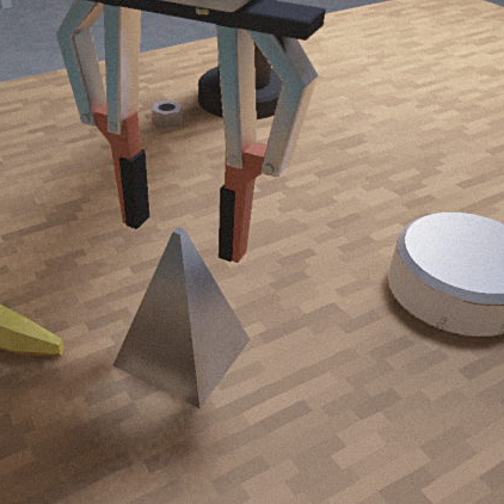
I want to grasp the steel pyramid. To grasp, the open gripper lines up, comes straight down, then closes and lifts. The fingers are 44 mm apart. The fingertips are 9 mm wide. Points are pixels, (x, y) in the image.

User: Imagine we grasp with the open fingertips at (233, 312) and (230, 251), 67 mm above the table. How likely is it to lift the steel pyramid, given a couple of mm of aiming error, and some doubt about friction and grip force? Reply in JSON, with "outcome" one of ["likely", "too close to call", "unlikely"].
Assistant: {"outcome": "unlikely"}
